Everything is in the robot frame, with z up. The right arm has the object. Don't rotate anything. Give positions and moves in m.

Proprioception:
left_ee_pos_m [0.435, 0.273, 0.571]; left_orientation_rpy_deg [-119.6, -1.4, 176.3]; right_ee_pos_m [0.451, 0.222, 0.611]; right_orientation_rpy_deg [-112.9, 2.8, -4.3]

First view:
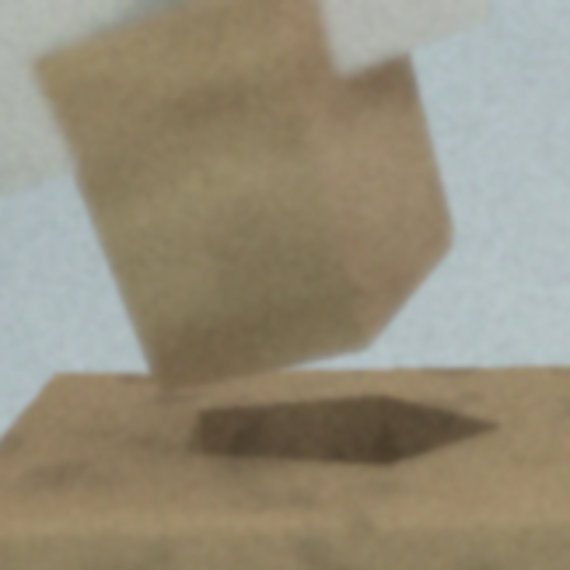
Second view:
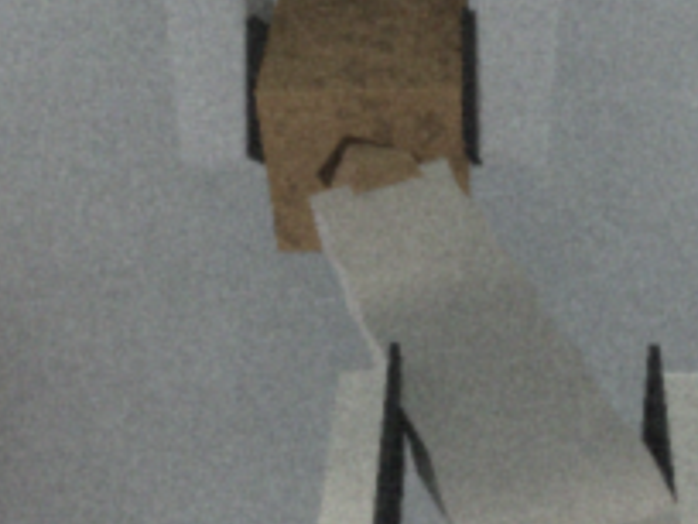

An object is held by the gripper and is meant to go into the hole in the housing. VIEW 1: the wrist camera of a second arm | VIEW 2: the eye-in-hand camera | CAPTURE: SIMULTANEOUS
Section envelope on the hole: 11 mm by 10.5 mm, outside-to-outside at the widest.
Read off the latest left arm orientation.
[-119.6, -1.4, 176.3]
